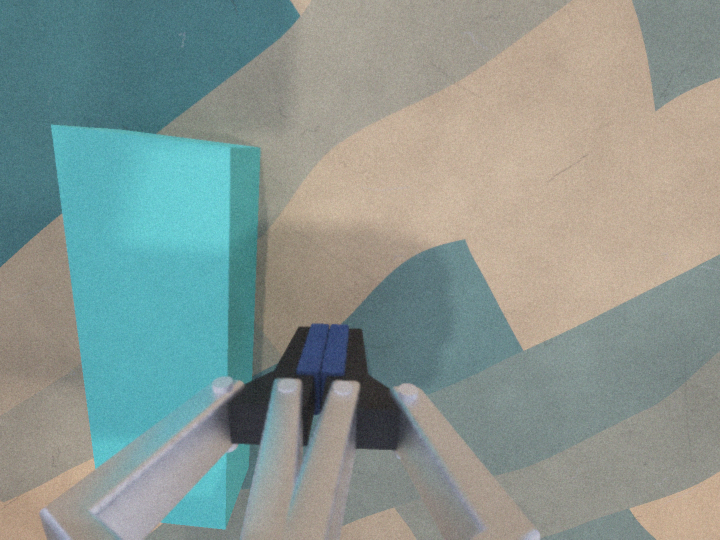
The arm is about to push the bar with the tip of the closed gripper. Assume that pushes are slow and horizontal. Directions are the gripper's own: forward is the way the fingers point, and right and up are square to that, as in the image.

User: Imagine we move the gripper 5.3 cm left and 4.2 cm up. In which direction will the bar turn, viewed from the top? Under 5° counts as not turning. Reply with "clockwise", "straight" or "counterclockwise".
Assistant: counterclockwise

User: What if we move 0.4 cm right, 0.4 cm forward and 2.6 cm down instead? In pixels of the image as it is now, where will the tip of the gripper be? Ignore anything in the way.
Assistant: (342, 402)

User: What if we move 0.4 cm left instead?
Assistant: (316, 342)
